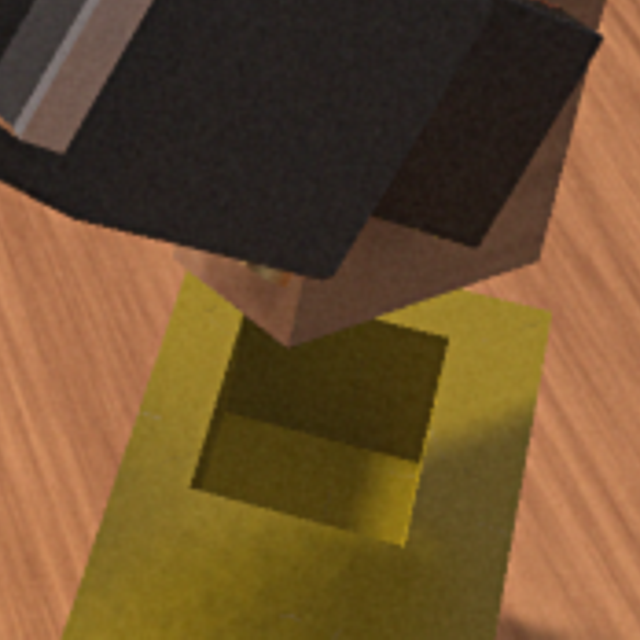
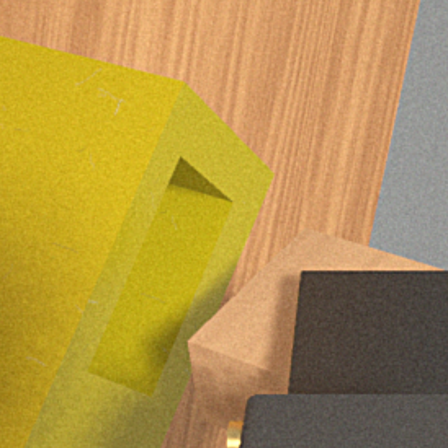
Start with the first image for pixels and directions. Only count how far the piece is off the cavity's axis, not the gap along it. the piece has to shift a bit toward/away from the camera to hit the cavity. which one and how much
away, 1 mm

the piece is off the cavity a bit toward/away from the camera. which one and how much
toward, 1 mm

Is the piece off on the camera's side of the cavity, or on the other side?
the camera's side

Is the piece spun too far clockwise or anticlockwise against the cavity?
clockwise

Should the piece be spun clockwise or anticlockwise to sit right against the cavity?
anticlockwise

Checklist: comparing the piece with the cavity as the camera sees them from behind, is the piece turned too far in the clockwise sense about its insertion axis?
Yes
